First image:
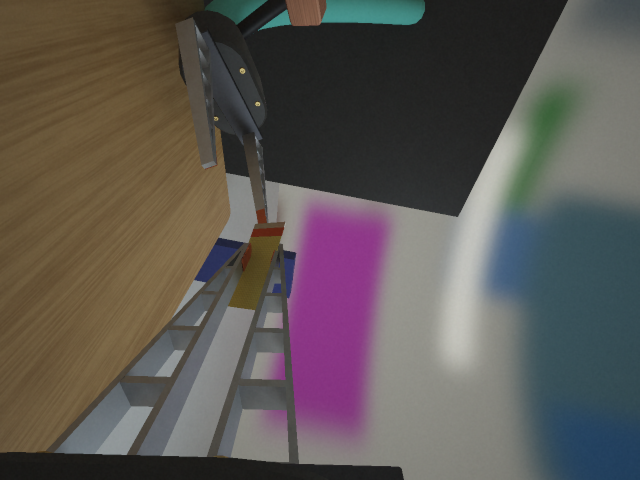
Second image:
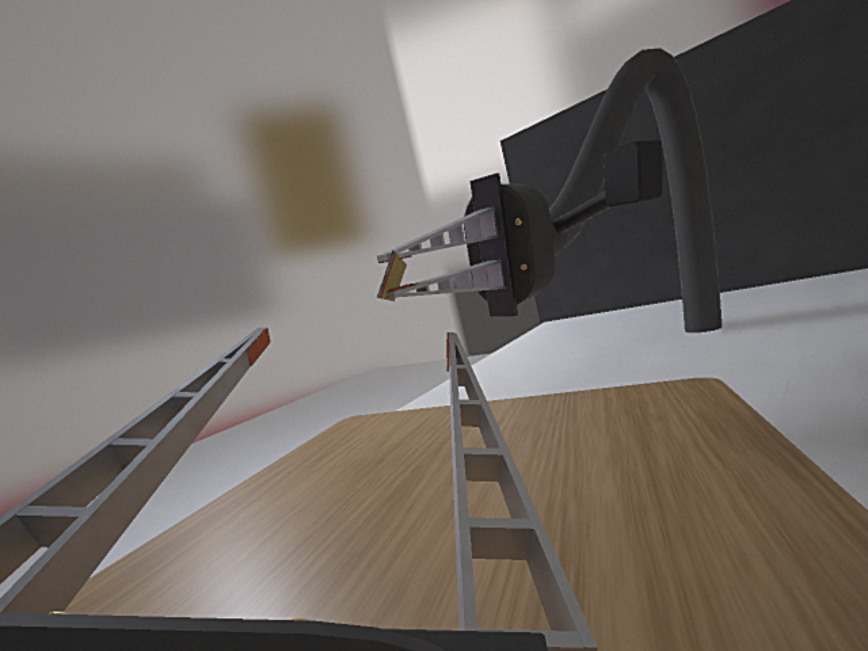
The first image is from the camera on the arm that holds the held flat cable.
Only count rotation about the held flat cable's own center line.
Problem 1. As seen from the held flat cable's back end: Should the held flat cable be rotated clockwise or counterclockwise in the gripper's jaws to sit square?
clockwise
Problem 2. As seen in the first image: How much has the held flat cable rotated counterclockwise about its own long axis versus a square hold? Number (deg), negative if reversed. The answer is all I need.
+29
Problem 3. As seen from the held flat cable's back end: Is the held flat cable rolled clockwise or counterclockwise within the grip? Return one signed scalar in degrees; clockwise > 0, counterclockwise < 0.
-29
